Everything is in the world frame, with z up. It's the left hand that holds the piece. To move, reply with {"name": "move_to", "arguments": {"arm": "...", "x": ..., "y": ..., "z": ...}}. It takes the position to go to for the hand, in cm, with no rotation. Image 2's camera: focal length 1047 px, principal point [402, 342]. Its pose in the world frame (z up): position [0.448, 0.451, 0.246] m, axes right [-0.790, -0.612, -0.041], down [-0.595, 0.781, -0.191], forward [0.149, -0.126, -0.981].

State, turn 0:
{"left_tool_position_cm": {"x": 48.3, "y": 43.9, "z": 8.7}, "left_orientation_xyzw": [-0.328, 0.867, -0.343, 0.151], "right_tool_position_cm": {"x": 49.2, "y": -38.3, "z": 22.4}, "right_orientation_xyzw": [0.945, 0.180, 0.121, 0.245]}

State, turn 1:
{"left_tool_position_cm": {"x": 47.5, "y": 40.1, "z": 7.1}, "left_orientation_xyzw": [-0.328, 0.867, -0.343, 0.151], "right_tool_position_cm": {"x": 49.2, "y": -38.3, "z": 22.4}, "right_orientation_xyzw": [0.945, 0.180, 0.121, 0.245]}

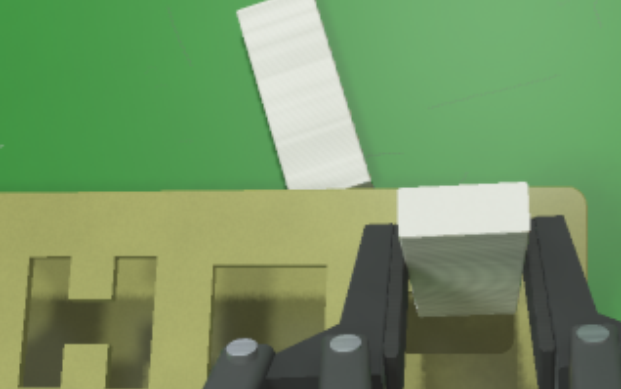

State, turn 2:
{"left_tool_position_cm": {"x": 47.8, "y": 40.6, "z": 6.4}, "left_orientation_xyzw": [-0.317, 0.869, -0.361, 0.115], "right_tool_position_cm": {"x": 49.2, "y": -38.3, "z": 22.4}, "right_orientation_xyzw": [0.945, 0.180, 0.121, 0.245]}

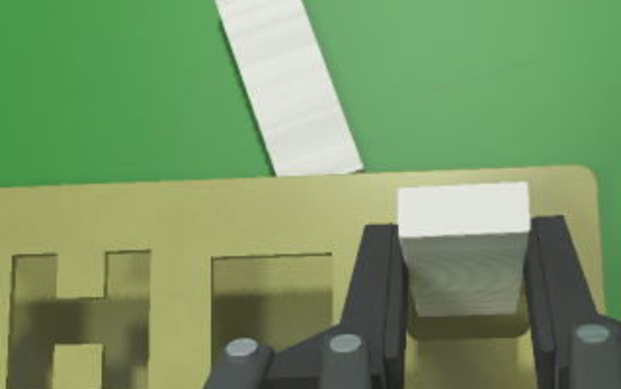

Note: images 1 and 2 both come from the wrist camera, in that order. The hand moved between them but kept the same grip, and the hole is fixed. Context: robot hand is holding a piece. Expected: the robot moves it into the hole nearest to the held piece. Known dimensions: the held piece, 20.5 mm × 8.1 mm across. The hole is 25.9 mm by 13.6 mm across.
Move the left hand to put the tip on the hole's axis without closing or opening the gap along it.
{"name": "move_to", "arguments": {"arm": "left", "x": 47.7, "y": 40.8, "z": 6.4}}
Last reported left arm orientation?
[-0.317, 0.869, -0.361, 0.115]
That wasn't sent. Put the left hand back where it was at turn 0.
{"name": "move_to", "arguments": {"arm": "left", "x": 48.3, "y": 43.9, "z": 8.7}}
